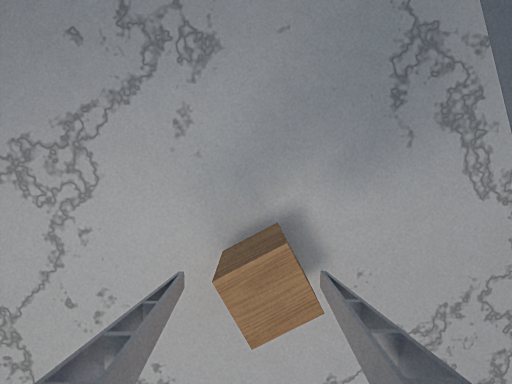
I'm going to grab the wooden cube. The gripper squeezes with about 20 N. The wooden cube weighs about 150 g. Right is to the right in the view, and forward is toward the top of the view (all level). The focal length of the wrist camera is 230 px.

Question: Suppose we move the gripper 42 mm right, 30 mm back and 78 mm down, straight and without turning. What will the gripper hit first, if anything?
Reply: The wooden cube

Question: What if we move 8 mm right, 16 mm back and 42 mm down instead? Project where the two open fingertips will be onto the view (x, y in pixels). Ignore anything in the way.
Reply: (214, 271) and (312, 270)

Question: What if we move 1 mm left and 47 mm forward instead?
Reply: (179, 184) and (321, 184)

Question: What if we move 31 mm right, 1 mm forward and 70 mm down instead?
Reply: (248, 235) and (333, 235)

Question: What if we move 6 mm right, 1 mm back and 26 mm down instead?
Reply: (207, 259) and (317, 259)
